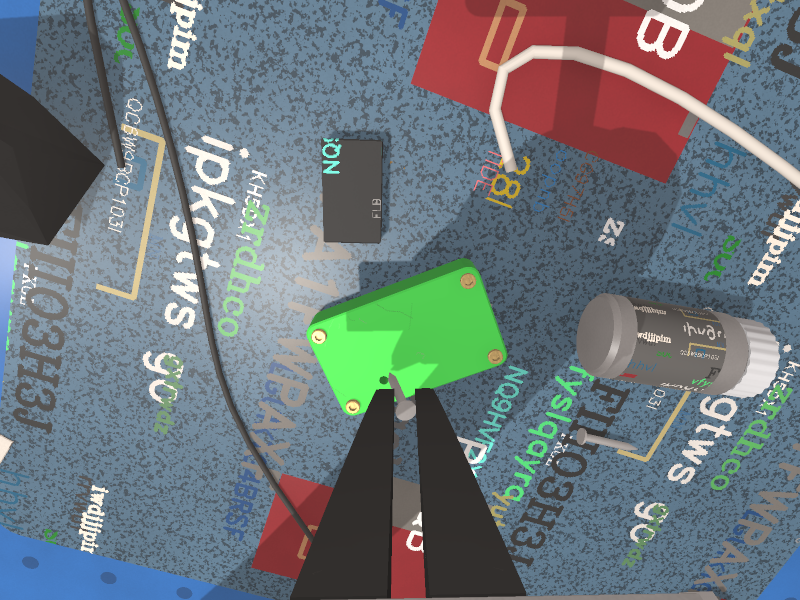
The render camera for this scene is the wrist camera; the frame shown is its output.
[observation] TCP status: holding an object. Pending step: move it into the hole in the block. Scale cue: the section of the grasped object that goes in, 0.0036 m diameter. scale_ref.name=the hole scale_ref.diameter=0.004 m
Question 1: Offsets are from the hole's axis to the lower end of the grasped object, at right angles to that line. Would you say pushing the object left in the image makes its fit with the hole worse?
No
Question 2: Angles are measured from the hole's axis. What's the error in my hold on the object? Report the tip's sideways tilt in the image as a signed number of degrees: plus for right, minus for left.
-13°
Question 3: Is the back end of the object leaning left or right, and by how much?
Right, 13°
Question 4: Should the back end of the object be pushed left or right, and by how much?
Left, 13°
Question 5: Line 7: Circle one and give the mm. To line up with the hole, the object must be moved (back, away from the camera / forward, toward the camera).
Back, away from the camera, 4.8 mm
